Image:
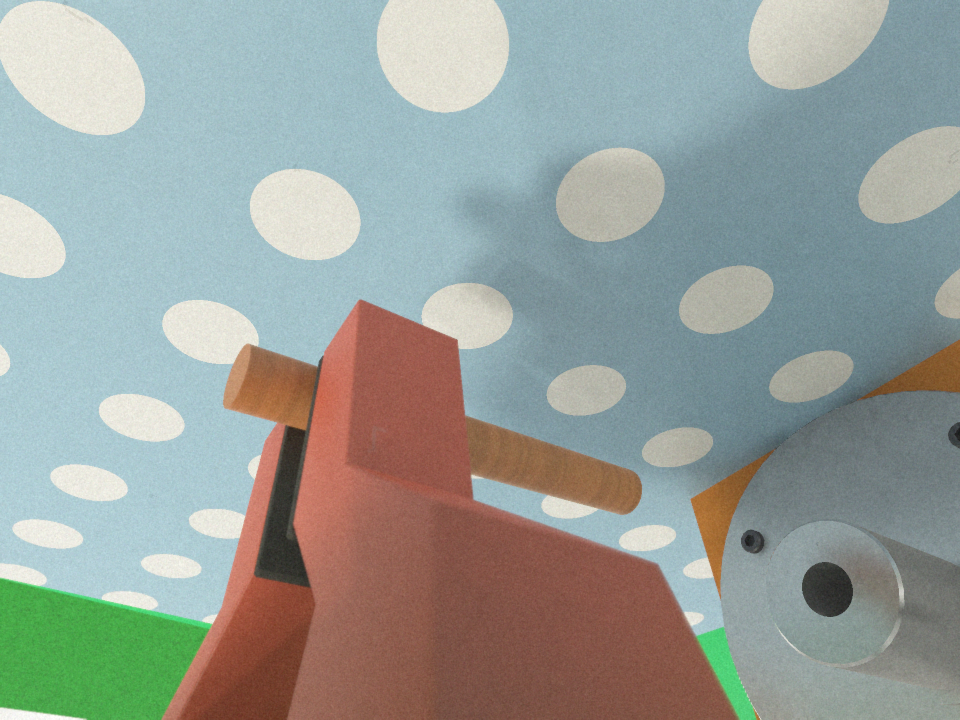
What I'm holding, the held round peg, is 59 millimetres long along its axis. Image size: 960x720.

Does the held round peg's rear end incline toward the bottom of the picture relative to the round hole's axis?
yes
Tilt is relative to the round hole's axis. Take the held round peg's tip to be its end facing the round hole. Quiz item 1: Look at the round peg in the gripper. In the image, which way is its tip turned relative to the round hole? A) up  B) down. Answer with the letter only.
A
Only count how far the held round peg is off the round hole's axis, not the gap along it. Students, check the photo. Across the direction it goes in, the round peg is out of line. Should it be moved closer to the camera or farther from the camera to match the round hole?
Closer
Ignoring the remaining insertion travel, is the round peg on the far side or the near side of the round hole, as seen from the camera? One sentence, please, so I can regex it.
It is on the far side.
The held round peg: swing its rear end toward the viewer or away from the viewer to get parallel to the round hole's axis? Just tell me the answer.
away
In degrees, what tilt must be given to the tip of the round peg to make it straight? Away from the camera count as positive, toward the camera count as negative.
-7°
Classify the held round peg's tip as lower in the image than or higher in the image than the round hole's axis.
higher
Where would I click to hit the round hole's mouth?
(826, 588)
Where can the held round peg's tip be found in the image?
(623, 491)
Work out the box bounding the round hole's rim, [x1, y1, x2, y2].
[801, 562, 853, 616]
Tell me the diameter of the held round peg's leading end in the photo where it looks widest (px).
46
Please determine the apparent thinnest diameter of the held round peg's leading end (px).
35
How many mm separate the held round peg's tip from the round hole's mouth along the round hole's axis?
28.6 mm
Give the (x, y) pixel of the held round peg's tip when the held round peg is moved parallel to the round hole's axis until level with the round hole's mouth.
(746, 533)
